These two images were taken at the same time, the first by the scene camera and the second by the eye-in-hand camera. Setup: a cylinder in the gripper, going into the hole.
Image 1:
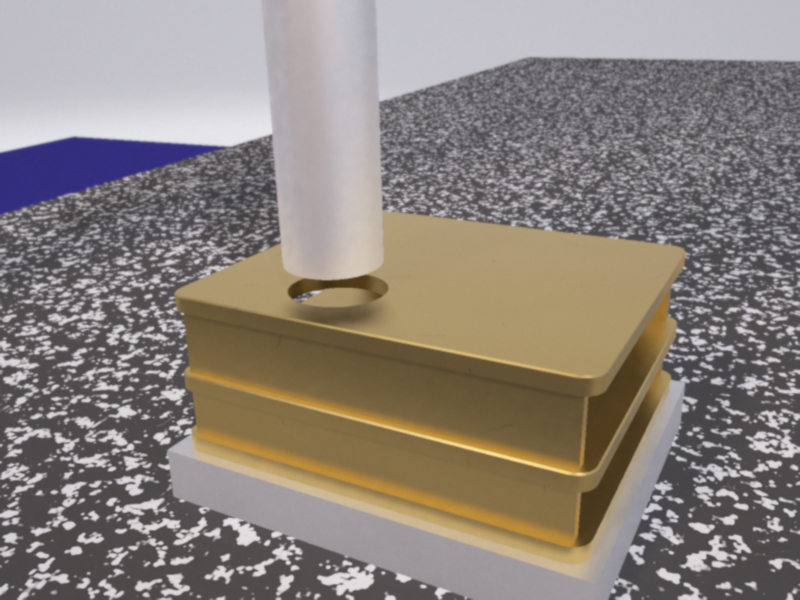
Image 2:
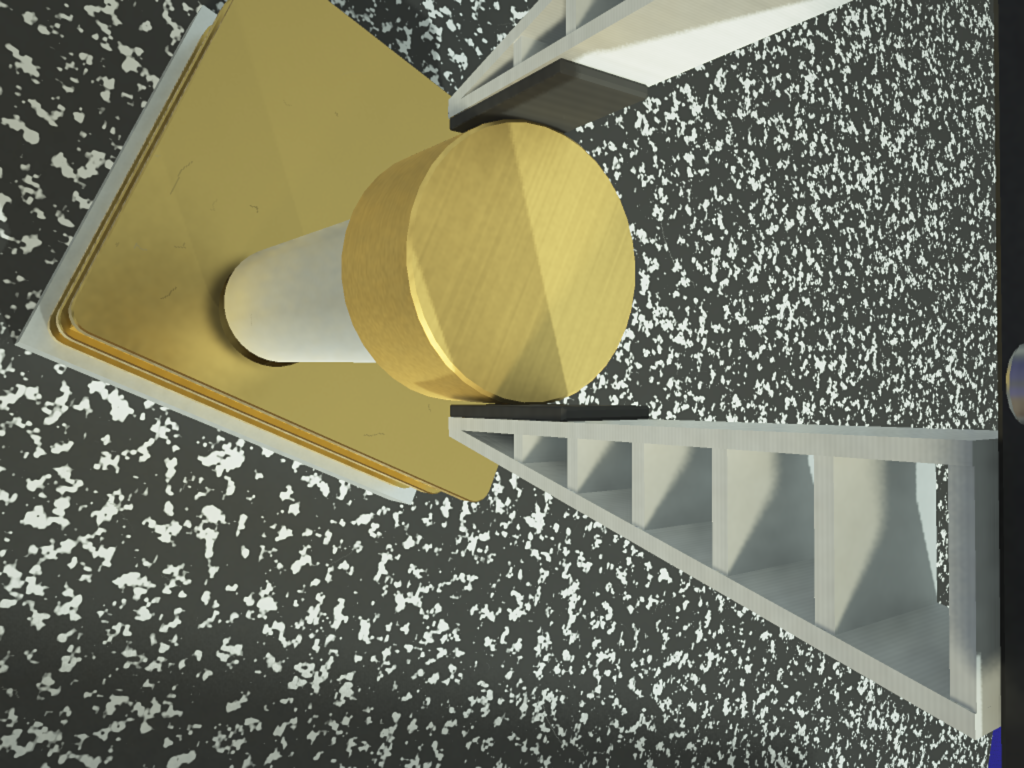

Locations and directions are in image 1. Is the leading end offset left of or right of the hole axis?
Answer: left
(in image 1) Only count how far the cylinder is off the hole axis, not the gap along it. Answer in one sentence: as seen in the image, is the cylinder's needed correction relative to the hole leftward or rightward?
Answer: Its needed correction is rightward.
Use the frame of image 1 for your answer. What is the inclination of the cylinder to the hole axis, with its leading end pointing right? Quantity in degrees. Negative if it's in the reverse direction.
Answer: +0.5
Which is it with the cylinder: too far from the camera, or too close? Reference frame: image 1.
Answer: Too far from the camera, 1 mm.
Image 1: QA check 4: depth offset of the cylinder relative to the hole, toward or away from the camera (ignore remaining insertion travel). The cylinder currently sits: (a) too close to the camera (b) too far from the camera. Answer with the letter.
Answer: b
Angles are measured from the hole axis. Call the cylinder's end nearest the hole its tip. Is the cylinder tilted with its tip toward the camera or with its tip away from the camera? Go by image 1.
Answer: It's tilted 2.1° with its tip away from the camera.
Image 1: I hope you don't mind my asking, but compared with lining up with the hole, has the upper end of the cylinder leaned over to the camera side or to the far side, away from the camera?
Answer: Camera side
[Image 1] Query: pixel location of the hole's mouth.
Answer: (338, 288)
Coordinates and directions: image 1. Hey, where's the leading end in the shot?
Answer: (333, 261)
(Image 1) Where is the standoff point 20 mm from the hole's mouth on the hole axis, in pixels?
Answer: (334, 215)
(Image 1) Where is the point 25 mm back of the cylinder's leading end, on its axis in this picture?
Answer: (328, 167)
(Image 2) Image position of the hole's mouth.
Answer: (275, 311)
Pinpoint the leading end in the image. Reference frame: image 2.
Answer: (282, 305)
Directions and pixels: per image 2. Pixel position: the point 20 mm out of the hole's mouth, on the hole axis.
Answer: (307, 303)
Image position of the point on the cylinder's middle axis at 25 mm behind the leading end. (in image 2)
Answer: (324, 298)
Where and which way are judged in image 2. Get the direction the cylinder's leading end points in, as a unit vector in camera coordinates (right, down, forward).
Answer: [-0.58, -0.02, 0.81]
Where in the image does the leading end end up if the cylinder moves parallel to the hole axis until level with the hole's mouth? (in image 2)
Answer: (271, 308)
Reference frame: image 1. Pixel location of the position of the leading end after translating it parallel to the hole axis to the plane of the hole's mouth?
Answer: (334, 287)
